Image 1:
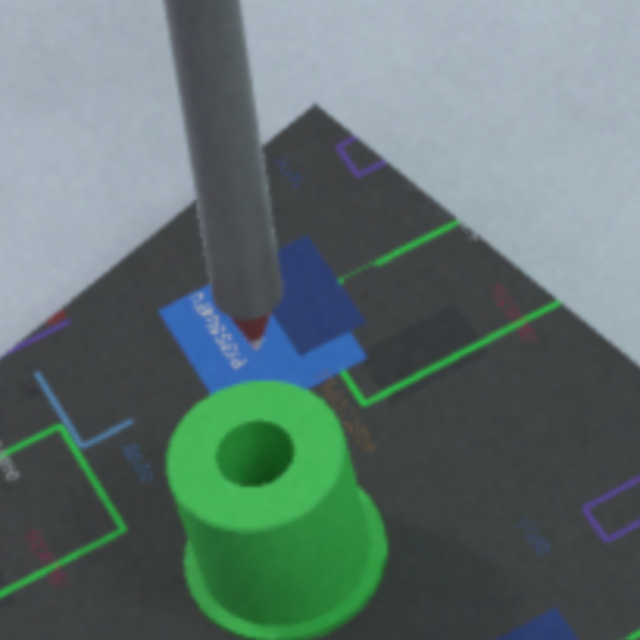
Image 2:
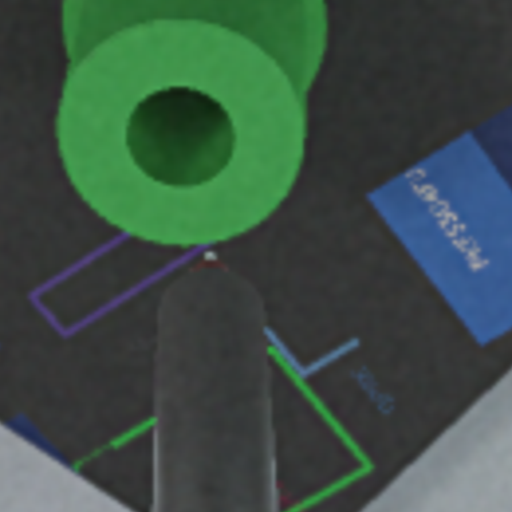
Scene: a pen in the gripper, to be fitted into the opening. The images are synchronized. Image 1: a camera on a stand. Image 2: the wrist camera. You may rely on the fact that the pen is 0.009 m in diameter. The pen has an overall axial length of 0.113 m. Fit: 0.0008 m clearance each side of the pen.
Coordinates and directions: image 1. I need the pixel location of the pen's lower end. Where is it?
(256, 347)
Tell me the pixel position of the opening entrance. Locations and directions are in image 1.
(255, 453)
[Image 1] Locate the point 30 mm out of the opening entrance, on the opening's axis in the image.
(218, 332)
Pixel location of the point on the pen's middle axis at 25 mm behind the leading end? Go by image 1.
(237, 227)
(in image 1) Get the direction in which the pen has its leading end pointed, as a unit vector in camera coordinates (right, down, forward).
[-0.05, 0.61, 0.79]
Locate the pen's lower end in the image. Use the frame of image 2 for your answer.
(210, 257)
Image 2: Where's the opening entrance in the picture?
(180, 137)
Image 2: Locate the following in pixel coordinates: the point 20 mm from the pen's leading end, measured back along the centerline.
(212, 363)
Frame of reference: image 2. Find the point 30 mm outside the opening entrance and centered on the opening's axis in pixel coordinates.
(161, 294)
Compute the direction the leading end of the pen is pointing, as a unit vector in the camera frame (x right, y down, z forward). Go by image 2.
[-0.04, -0.55, 0.84]
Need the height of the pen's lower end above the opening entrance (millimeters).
25
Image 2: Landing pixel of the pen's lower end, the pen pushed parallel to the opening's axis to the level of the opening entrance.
(222, 128)
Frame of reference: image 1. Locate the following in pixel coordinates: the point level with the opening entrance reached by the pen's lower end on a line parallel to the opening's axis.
(286, 448)
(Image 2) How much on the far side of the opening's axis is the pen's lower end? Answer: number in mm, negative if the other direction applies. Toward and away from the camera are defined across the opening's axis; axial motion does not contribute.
-1
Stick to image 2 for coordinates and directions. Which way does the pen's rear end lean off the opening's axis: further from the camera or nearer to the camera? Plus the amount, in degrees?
5 deg nearer
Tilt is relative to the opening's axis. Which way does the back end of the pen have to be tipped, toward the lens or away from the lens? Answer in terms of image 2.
Away from the lens
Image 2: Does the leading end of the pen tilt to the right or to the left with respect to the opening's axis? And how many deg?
3 deg left
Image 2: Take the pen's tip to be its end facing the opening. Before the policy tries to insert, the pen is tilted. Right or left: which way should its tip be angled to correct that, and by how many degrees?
Right, 3 degrees
